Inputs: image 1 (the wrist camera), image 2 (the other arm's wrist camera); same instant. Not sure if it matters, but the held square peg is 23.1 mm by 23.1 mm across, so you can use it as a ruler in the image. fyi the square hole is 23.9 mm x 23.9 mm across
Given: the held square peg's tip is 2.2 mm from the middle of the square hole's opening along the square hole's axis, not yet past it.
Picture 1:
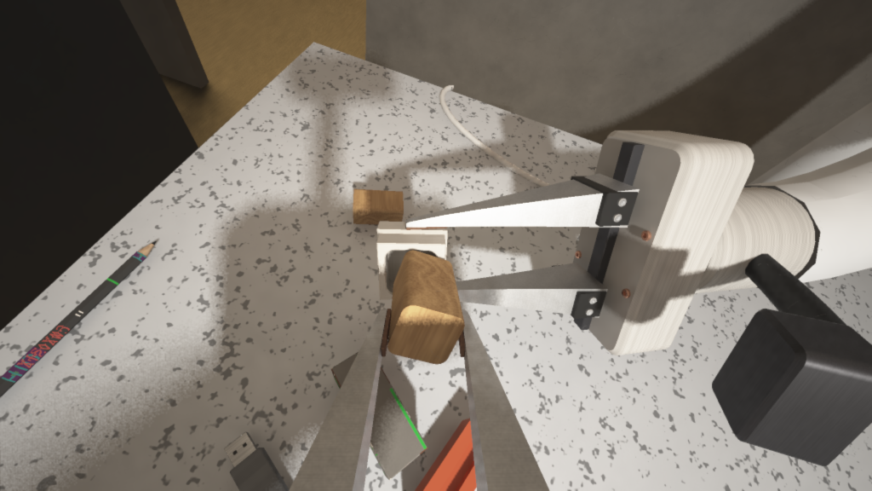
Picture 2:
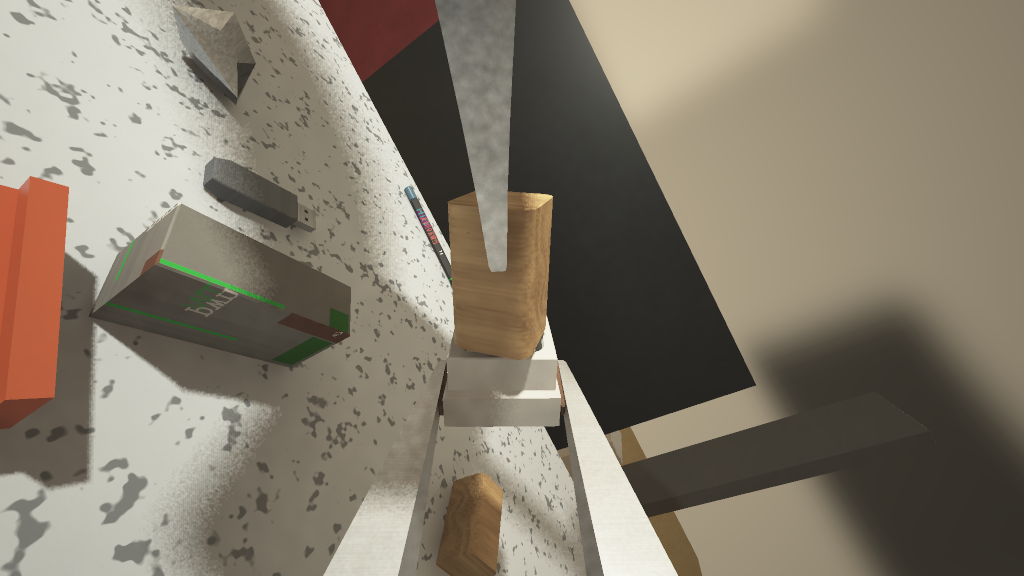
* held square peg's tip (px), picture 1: [422, 276]
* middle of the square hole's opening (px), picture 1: [411, 273]
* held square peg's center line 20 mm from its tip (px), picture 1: [424, 302]
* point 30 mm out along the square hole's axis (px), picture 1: [407, 313]
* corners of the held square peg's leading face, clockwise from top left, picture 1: [407, 247], [455, 263], [436, 302], [391, 289]
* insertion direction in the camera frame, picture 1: [-0.02, -0.44, 0.90]
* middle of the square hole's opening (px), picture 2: [502, 332]
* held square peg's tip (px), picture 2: [502, 334]
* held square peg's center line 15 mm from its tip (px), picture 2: [502, 288]
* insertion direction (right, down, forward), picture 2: [-0.01, 0.93, 0.36]
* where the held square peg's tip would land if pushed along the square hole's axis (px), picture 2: [502, 340]
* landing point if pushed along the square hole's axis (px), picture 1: [422, 273]

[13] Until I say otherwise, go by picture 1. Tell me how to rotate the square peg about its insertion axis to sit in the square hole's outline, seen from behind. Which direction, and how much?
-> Counterclockwise, 20 degrees

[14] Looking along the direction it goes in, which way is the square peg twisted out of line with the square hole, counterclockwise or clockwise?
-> It's twisted 20° clockwise out of line.

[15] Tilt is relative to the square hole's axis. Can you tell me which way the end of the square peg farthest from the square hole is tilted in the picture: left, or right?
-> Right

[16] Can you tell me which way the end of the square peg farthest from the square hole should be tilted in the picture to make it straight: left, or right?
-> Left

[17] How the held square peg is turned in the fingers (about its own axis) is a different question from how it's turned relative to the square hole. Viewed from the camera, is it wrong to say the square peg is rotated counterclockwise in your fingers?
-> Yes

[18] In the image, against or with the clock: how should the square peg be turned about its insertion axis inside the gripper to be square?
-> against the clock

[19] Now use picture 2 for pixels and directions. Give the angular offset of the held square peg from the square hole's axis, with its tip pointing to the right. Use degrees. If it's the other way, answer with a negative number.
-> 0
